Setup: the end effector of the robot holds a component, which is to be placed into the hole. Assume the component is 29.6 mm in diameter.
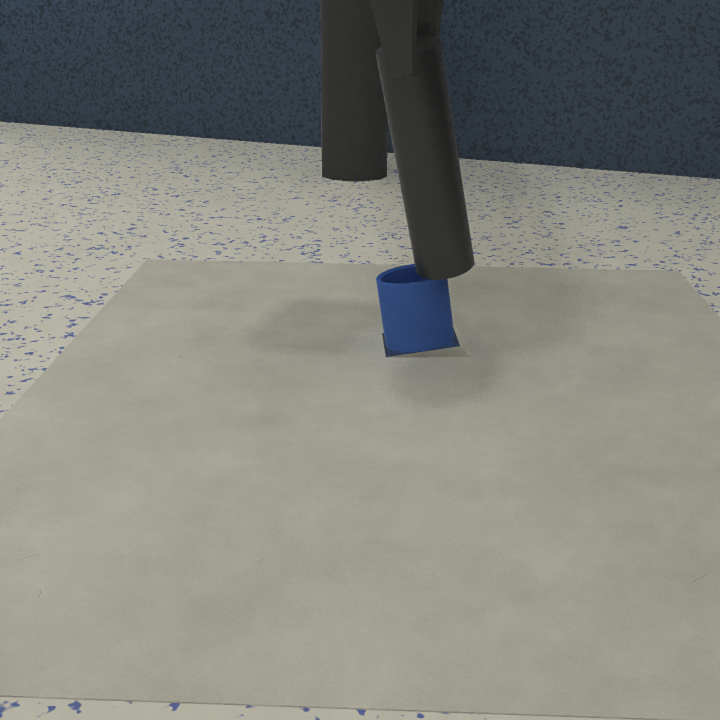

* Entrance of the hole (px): (411, 273)
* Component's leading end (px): (445, 266)
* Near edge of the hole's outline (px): (411, 282)
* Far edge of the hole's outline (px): (410, 265)
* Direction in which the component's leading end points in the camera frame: [0.19, 0.85, 0.49]
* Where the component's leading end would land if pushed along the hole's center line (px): (445, 271)
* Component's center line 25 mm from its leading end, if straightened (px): (439, 217)
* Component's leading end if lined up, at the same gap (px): (410, 268)
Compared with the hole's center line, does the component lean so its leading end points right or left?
Right
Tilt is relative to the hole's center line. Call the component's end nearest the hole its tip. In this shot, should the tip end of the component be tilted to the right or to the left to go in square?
It should be tilted to the left.
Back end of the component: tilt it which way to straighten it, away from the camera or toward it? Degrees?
Away from the camera, 10°
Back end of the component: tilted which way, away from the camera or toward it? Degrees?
Toward the camera, 10°
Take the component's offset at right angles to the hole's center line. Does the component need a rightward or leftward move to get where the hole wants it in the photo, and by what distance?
Leftward, 17 mm
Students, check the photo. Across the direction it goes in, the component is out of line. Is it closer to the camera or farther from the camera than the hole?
Closer
